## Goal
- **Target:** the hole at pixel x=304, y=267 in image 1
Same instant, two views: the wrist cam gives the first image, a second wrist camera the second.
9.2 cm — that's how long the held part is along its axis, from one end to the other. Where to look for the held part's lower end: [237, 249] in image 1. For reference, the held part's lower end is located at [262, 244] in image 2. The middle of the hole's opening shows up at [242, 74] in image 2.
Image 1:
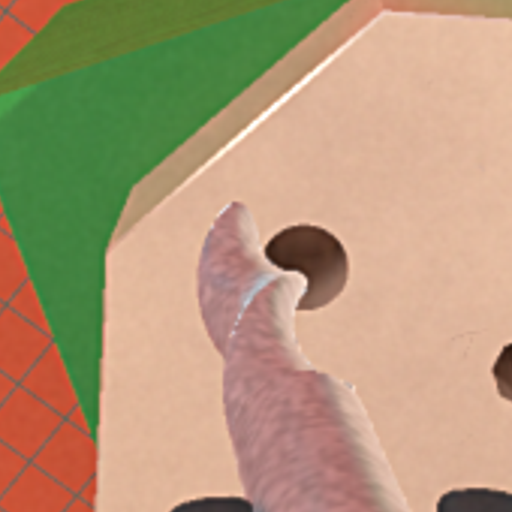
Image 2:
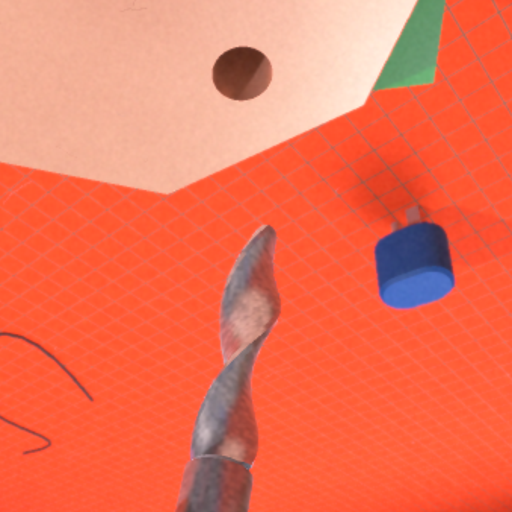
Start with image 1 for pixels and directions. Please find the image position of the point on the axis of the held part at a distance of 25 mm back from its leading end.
[263, 324]
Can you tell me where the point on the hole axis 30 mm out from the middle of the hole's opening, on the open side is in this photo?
[300, 350]
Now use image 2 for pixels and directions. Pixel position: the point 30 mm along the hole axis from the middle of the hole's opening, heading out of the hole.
[242, 179]
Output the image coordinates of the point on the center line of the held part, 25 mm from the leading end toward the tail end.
[243, 344]
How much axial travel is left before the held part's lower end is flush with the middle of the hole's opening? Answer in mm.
33 mm
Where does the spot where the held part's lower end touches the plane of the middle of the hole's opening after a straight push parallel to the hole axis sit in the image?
[260, 133]
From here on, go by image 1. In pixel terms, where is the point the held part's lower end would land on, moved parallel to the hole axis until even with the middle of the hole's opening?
[251, 173]
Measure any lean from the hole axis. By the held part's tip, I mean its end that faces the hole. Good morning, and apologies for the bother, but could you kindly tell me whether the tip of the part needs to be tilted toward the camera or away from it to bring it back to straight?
Toward
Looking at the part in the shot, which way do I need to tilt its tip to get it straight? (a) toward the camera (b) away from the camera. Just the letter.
a
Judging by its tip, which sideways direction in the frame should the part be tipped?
Right
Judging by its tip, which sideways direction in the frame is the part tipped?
Left
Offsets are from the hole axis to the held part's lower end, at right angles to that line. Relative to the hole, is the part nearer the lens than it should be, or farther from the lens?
Nearer
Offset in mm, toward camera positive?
13 mm
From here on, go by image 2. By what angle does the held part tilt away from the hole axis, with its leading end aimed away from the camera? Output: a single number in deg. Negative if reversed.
2
